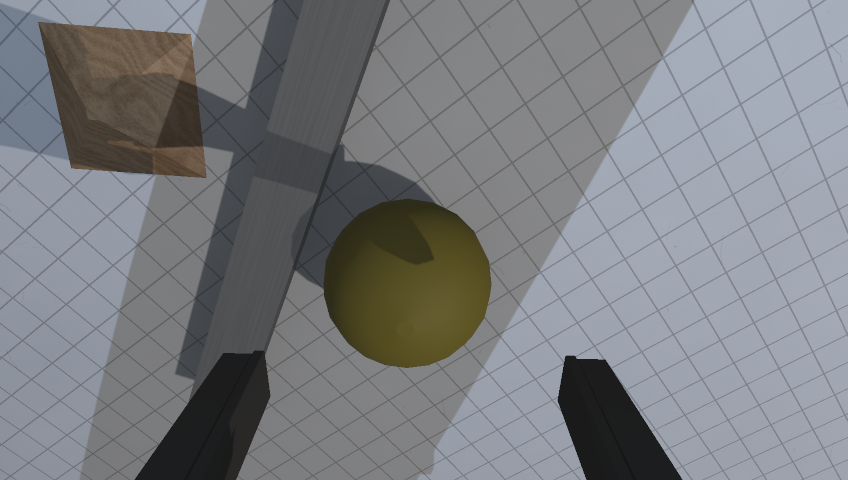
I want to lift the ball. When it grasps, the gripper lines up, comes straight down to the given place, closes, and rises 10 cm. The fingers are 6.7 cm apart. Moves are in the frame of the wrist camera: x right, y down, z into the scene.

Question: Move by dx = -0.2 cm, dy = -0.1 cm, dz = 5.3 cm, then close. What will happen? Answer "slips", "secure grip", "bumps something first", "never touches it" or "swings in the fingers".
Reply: slips

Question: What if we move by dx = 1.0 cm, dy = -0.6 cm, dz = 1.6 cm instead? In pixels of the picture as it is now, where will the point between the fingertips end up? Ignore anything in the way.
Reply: (455, 335)

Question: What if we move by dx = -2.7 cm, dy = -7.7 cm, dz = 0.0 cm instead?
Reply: (297, 38)

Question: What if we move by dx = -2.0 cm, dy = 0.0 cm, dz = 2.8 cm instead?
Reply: (346, 348)

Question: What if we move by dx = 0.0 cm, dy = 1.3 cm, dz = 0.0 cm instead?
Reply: (415, 432)

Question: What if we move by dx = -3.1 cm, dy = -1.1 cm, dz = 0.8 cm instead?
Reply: (291, 323)

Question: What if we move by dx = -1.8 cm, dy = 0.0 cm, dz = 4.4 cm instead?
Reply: (363, 336)

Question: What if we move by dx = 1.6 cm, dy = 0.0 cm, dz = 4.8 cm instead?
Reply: (467, 334)

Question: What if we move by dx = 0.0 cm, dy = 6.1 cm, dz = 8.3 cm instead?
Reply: (418, 470)
